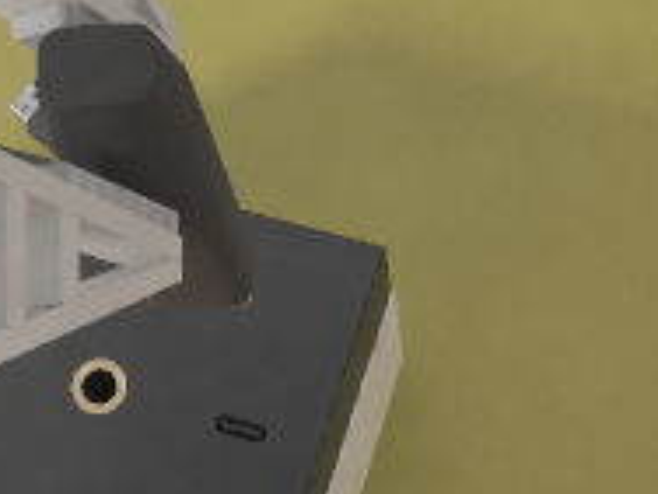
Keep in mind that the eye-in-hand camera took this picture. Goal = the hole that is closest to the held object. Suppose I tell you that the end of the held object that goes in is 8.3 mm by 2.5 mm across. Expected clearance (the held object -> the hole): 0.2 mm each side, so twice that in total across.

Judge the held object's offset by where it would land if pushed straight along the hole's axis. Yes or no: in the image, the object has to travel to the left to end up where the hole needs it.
Yes
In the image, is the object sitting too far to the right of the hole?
Yes
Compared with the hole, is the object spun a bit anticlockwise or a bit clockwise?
anticlockwise
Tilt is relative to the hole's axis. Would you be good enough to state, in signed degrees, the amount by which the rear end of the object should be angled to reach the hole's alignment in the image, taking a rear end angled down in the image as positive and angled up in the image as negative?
+4°
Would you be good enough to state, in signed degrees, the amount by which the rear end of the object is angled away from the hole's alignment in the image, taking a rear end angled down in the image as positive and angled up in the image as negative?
-4°
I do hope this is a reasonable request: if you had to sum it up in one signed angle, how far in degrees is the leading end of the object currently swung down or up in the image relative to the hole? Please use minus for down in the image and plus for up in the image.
-4°
